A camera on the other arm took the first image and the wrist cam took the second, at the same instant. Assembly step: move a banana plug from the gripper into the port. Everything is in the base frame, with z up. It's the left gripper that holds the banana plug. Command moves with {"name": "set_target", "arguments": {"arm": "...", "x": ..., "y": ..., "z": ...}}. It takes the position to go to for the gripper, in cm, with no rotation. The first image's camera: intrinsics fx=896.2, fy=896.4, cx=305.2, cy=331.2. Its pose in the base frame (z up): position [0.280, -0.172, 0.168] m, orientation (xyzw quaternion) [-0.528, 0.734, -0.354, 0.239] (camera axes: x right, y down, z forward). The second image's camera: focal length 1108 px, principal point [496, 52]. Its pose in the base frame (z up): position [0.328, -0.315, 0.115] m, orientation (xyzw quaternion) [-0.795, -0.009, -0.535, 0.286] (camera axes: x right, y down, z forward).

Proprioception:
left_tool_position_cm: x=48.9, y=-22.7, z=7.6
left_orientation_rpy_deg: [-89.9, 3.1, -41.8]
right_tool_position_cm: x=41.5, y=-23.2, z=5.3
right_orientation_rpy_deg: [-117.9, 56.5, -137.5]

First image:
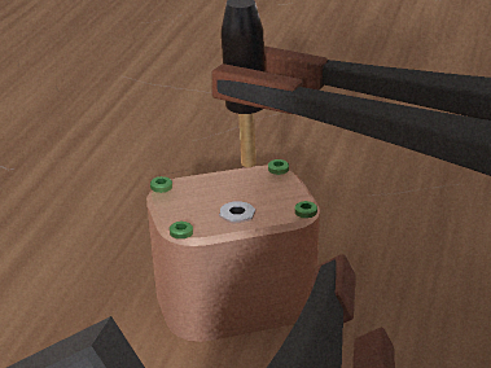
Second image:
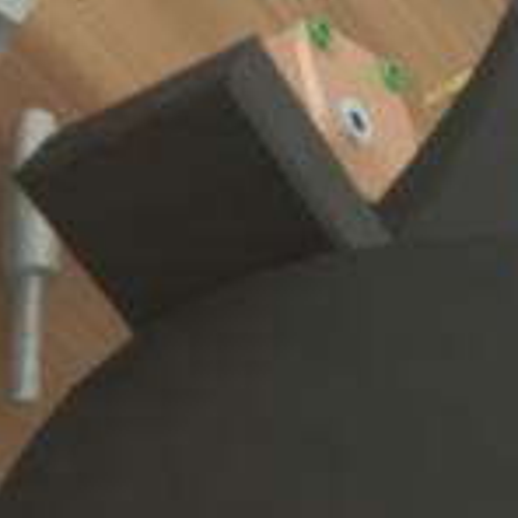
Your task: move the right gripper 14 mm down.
{"name": "set_target", "arguments": {"arm": "right", "x": 41.5, "y": -23.2, "z": 3.9}}
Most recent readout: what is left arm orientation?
[-89.9, 3.1, -41.8]
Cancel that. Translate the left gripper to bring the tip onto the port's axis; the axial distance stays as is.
{"name": "set_target", "arguments": {"arm": "left", "x": 48.8, "y": -22.3, "z": 7.6}}
